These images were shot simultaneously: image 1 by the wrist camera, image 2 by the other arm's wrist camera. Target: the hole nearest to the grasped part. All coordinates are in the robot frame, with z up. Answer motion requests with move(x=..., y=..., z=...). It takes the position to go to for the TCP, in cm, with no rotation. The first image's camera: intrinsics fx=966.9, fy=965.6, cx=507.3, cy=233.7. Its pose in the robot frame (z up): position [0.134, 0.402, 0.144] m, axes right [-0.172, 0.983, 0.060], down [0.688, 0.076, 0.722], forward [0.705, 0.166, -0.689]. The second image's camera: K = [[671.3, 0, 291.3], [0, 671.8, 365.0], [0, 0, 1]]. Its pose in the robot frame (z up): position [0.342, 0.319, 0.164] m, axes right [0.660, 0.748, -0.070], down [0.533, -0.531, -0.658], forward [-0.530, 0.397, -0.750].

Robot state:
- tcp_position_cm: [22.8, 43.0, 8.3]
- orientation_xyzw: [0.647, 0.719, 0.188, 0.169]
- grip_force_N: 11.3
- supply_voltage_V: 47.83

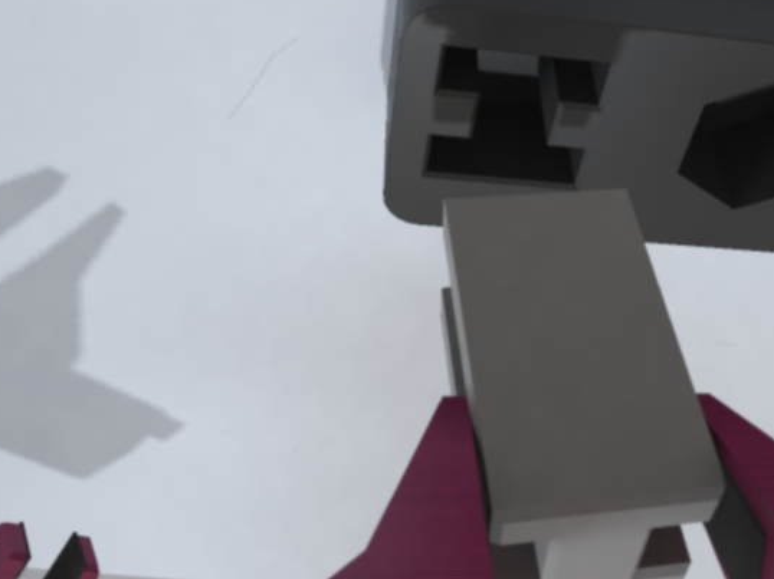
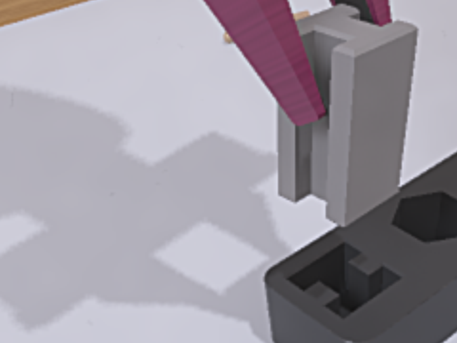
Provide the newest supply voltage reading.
47.83 V
